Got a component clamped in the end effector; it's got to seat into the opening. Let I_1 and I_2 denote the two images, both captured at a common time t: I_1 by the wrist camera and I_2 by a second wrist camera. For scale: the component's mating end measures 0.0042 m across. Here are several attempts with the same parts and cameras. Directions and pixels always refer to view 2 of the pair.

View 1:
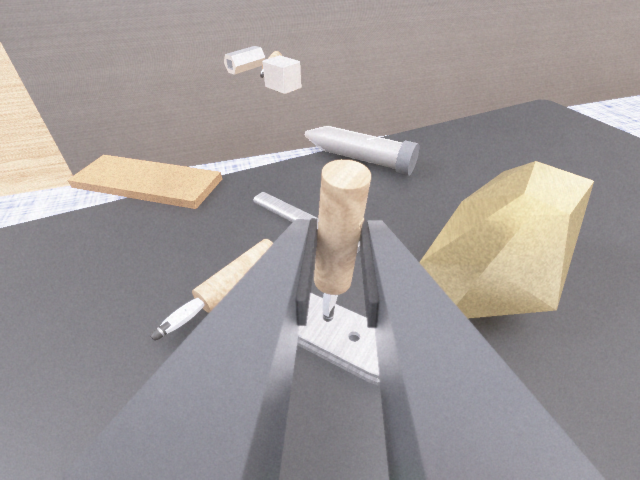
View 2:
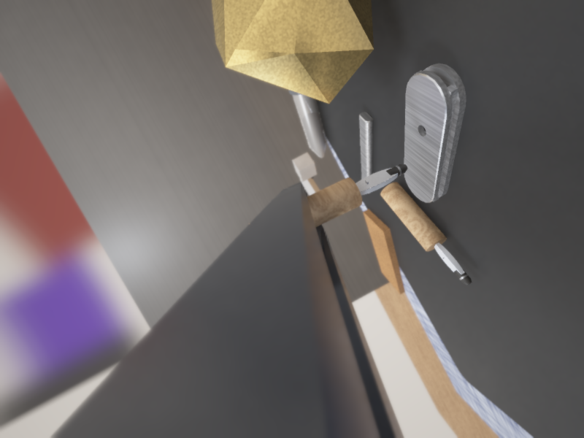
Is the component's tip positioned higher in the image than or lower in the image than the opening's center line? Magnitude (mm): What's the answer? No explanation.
Lower, 9.5 mm
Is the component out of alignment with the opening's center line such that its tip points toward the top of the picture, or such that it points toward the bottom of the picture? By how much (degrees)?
Down, 3°
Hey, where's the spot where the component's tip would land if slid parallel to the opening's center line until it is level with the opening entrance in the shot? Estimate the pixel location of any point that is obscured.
x=428, y=155

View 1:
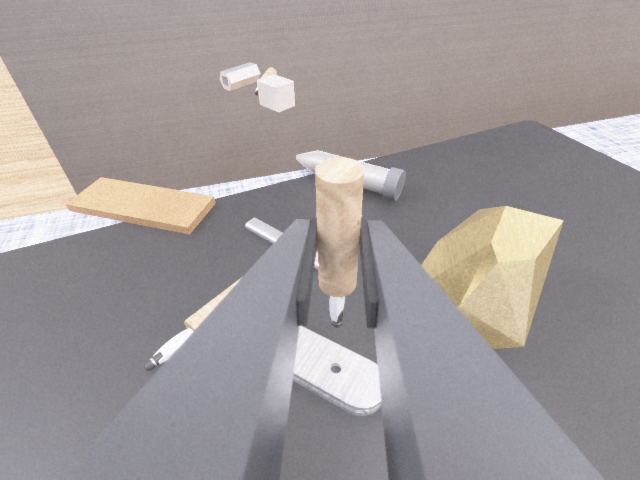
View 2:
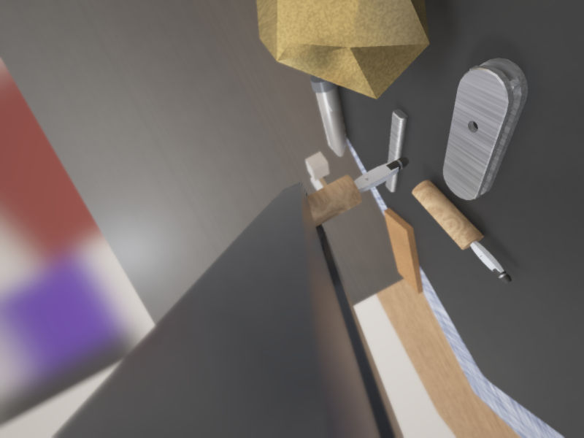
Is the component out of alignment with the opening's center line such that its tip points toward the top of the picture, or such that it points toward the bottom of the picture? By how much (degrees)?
0°
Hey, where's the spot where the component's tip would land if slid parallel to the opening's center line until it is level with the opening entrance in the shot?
x=469, y=127

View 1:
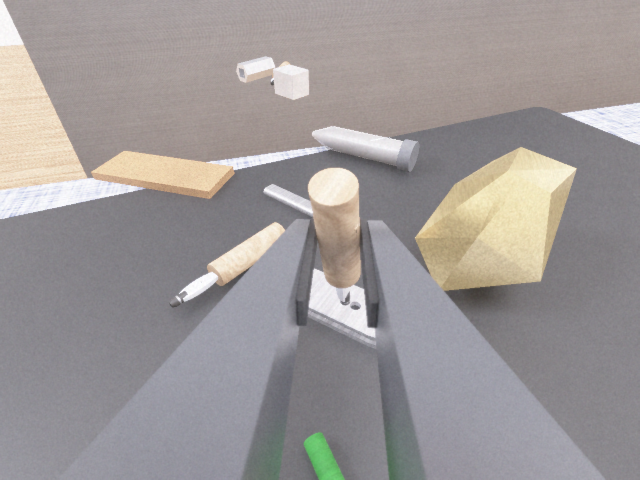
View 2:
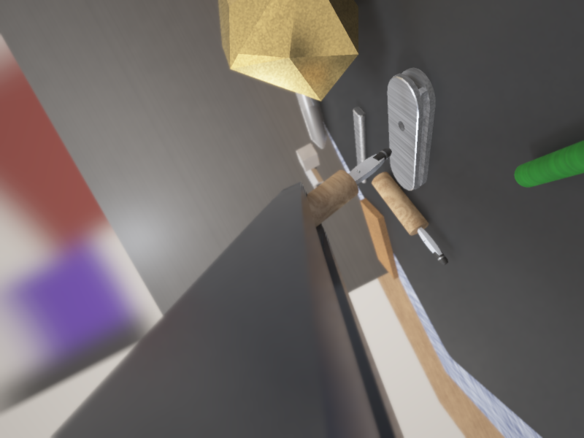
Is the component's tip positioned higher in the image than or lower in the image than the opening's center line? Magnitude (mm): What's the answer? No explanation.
Lower, 7.0 mm
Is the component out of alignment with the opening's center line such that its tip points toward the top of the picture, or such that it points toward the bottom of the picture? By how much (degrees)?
Up, 9°
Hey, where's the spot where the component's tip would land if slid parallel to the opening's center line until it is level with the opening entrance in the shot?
x=415, y=137
